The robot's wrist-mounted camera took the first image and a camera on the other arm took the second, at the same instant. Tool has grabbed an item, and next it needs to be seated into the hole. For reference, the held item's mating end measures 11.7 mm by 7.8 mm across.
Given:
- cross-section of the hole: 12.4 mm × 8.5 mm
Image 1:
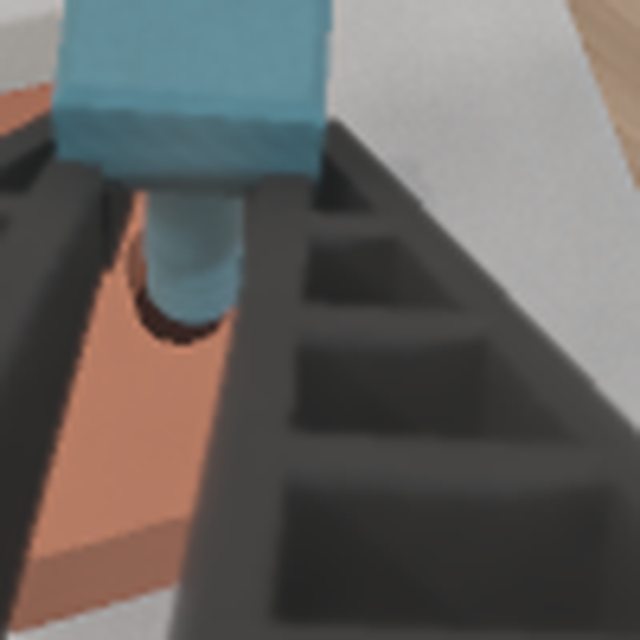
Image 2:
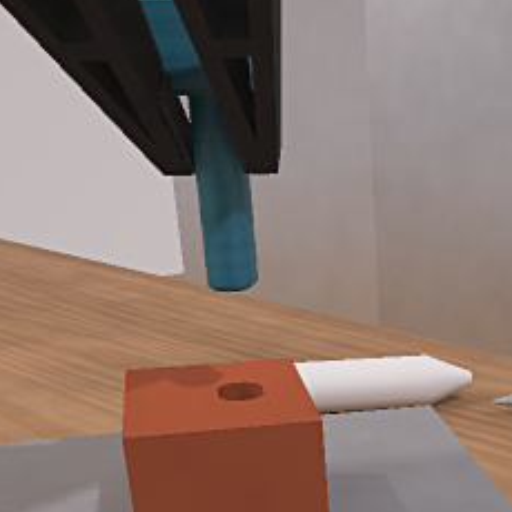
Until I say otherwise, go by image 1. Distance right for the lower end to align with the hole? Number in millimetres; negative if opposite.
-2

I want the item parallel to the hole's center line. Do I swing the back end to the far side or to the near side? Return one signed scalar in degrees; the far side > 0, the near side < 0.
0

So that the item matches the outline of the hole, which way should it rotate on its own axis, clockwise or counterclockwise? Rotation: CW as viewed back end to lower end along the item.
counterclockwise

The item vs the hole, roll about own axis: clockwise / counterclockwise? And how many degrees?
20 degrees clockwise

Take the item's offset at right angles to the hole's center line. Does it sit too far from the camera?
No.

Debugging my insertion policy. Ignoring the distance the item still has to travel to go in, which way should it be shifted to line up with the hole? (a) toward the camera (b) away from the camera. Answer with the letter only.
b
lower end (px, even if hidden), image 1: [198, 256]
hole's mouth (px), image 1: [177, 280]
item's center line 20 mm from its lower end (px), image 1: [199, 155]
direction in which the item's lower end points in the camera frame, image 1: [-0.13, 0.47, 0.87]
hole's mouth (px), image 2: [240, 391]
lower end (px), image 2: [233, 286]
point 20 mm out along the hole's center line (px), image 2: [229, 285]
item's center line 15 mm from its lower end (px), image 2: [225, 197]
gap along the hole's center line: 21 mm
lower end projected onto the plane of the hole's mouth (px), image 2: [245, 400]
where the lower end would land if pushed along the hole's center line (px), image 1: [199, 341]
